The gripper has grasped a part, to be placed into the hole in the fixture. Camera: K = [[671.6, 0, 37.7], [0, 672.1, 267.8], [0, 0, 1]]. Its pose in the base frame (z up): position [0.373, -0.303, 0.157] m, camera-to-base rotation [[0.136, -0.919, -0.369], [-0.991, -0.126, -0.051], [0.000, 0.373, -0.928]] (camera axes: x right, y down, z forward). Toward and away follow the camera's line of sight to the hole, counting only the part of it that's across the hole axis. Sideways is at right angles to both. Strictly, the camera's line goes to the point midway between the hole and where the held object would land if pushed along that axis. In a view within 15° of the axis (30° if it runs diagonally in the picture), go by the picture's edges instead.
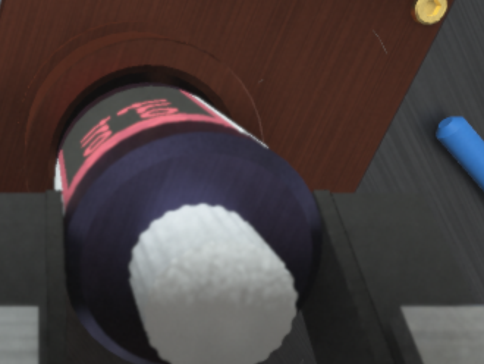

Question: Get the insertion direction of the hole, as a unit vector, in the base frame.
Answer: [0.00, 0.00, -1.00]
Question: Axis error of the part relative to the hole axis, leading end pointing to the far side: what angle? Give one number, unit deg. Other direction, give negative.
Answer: -1
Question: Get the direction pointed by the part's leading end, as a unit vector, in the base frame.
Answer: [0.02, 0.00, -1.00]
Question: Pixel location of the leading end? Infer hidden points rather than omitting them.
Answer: (141, 170)
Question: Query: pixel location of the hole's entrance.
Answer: (143, 164)
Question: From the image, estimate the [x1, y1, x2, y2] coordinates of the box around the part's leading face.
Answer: [65, 93, 218, 242]
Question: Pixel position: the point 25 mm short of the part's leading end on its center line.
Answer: (165, 214)
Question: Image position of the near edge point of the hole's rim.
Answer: (97, 88)
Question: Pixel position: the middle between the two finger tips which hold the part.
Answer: (179, 222)
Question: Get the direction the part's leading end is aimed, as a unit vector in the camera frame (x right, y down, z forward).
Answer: [0.00, -0.39, 0.92]
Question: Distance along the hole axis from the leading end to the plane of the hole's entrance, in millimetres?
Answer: 4 mm
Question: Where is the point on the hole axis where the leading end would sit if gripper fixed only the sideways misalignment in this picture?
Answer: (146, 168)
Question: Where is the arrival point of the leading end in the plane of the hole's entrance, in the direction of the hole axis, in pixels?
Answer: (138, 166)
